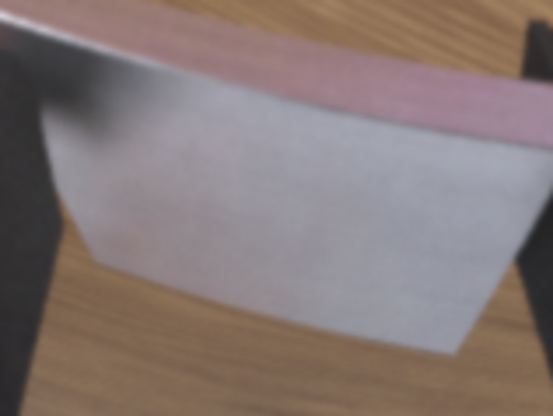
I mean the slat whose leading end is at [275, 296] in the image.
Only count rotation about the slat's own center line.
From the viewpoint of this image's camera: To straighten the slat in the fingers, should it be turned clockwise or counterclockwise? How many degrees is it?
18° counterclockwise
